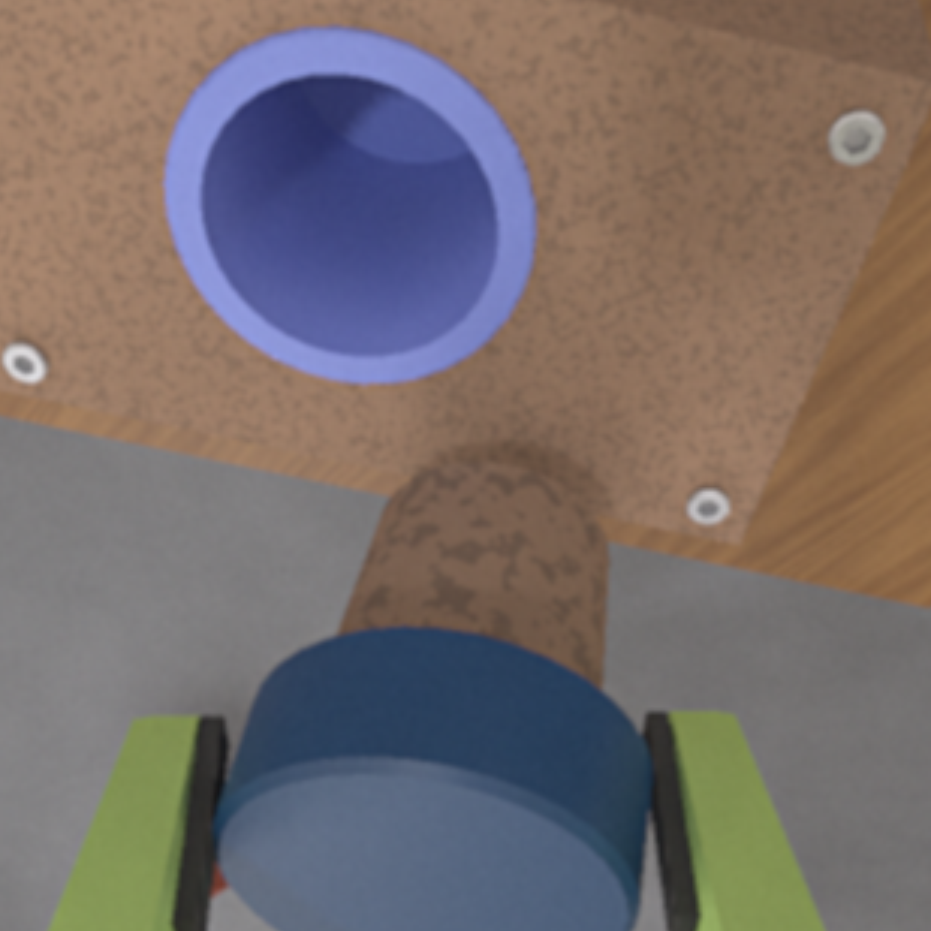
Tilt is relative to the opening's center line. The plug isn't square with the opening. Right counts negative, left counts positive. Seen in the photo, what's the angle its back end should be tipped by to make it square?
-2°
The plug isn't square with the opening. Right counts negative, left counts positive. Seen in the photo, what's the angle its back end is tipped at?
2°
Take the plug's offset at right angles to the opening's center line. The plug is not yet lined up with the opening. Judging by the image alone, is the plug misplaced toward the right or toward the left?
Toward the right
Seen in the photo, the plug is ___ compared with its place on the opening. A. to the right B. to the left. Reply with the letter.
A
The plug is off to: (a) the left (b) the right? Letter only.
b
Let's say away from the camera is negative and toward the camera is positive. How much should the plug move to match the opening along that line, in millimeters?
+28.9 mm
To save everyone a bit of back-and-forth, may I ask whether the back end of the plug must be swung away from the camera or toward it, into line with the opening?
Toward
